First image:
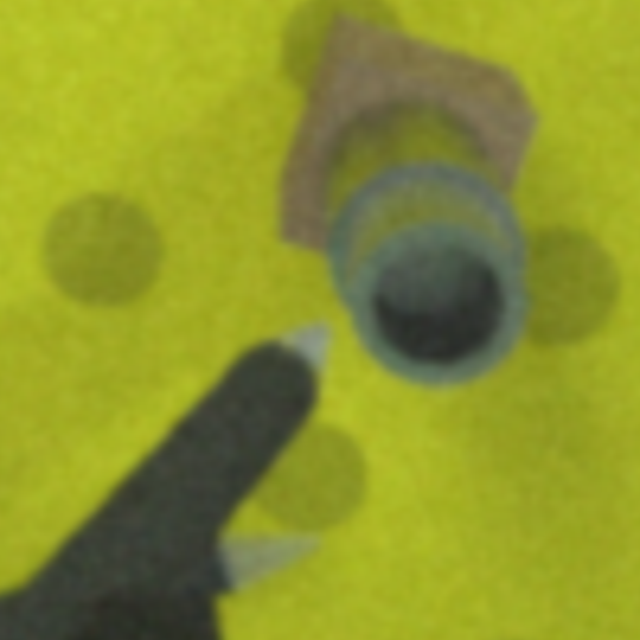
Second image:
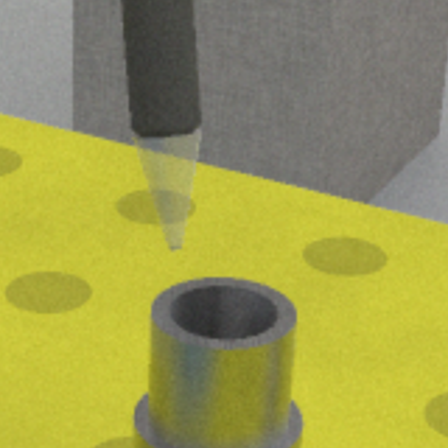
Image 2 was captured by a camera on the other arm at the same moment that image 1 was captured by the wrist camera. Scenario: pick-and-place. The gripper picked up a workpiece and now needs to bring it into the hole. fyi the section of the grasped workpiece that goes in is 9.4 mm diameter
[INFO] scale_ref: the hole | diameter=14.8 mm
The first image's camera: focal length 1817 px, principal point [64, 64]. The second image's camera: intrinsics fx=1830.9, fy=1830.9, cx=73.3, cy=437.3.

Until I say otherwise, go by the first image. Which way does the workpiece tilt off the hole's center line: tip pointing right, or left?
right

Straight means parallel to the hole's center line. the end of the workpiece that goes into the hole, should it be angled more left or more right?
left

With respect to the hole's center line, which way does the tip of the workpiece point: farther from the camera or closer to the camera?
farther
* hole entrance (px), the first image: [437, 304]
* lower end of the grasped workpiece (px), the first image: [321, 331]
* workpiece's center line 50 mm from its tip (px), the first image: [158, 522]
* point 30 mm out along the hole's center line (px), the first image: [464, 413]
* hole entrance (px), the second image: [223, 312]
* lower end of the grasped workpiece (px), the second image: [175, 248]
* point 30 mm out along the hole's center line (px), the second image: [234, 103]
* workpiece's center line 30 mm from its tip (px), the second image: [159, 28]
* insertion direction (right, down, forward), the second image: [0.00, 0.83, 0.55]
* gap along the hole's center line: 3.5 mm
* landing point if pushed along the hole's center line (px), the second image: [174, 270]
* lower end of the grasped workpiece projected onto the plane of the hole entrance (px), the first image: [321, 320]

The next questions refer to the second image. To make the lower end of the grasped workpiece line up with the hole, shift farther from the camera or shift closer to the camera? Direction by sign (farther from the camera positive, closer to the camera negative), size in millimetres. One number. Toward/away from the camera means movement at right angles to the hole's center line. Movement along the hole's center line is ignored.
-11.2

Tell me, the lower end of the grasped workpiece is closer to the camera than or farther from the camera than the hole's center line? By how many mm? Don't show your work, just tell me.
farther, 11.2 mm
